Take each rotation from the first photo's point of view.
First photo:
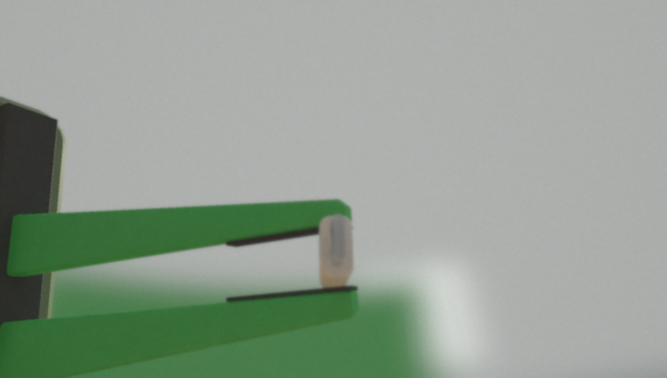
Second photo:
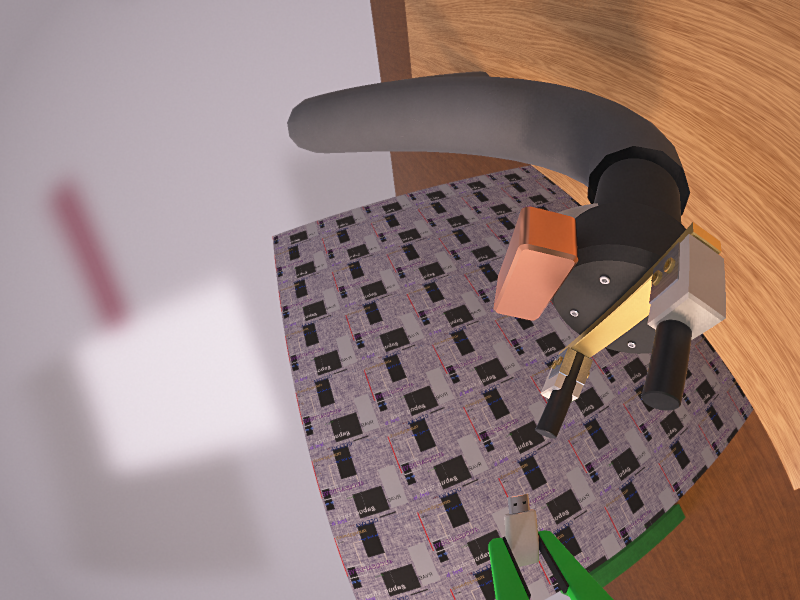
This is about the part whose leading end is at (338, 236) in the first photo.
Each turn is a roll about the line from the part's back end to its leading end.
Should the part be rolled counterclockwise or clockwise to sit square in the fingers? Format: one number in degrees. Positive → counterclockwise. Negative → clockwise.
2.1
